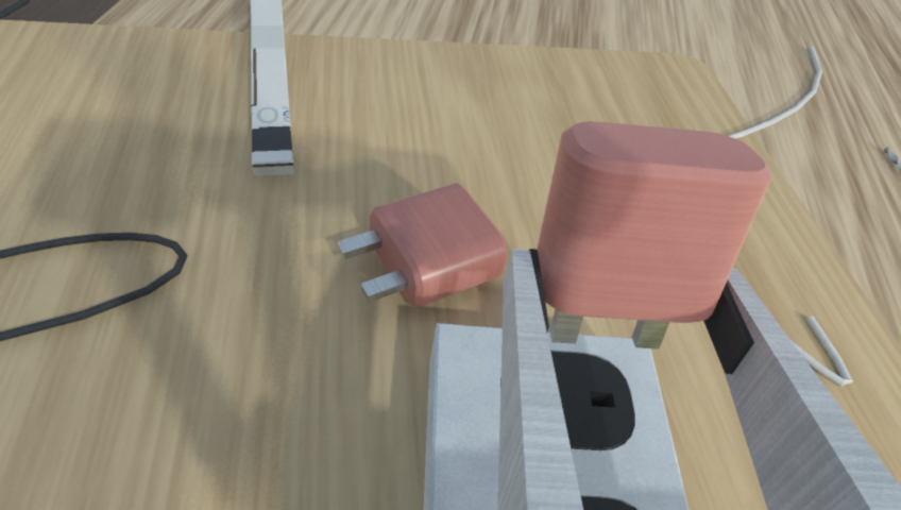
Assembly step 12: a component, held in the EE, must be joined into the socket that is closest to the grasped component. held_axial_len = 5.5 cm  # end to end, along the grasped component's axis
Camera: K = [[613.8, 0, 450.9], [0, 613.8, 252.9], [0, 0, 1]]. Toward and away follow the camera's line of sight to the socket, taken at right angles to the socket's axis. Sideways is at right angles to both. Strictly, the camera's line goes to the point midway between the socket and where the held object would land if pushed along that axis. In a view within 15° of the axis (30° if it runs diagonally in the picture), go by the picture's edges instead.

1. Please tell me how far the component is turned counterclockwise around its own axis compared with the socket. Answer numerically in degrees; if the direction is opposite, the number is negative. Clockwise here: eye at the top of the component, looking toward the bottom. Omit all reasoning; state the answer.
0
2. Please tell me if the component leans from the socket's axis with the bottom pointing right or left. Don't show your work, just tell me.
right
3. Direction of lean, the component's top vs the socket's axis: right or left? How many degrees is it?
left, 8°
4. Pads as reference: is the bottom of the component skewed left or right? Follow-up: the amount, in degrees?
right, 1°
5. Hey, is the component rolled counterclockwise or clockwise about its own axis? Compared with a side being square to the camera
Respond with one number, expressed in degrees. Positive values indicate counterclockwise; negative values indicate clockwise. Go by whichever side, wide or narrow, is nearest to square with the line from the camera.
24
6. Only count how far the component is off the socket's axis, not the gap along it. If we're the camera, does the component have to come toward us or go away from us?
away from us
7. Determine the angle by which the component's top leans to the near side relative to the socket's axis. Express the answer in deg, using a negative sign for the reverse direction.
-12
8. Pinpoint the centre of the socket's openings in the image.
[567, 396]
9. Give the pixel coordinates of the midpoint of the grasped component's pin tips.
[603, 341]
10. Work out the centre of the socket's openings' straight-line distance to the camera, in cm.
19.5 cm
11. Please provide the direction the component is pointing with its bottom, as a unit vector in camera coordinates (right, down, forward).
[-0.10, 0.83, 0.55]
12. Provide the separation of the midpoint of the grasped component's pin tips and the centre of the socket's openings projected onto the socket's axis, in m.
0.0339 m
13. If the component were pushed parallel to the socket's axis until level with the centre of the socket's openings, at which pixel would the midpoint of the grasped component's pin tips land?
[569, 403]
